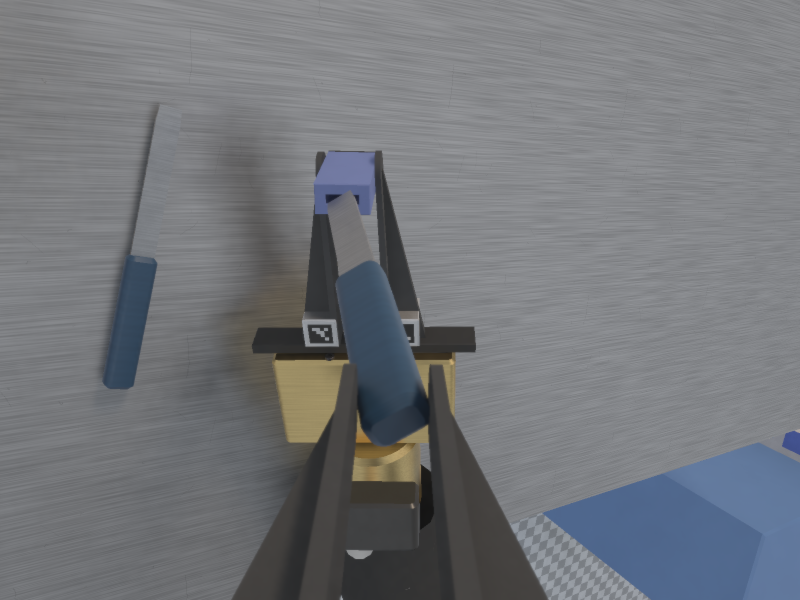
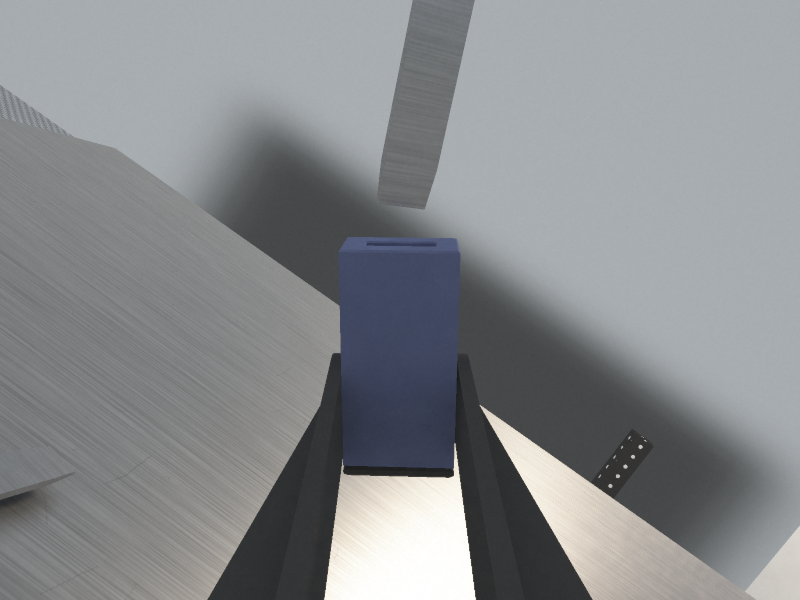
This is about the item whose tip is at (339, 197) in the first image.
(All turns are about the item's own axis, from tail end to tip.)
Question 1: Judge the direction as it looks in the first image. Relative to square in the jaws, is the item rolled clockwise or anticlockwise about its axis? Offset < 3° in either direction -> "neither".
Anticlockwise
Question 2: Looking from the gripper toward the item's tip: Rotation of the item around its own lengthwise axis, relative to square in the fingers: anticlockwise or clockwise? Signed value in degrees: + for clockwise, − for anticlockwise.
-30
